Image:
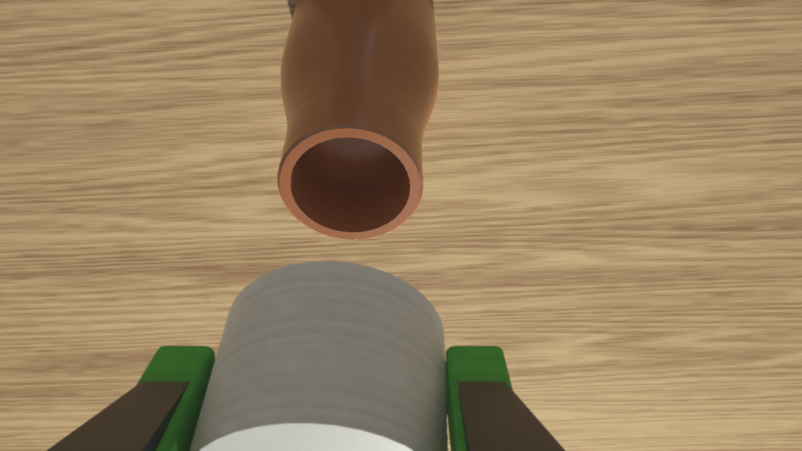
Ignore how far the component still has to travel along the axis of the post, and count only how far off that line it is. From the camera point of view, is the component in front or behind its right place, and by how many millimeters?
In front, 1.0 mm
